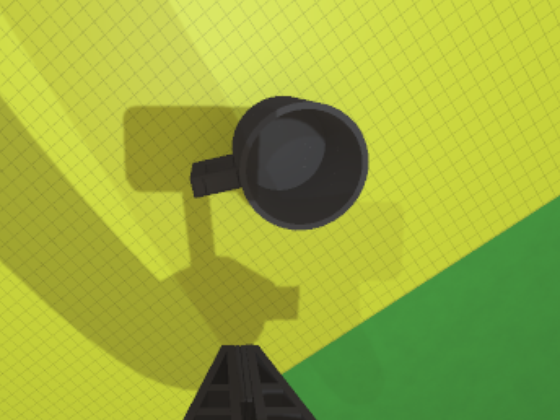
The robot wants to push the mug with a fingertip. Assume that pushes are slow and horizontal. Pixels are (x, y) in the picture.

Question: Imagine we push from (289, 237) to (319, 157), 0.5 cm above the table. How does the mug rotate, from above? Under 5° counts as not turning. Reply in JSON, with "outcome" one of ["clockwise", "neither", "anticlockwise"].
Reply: {"outcome": "anticlockwise"}
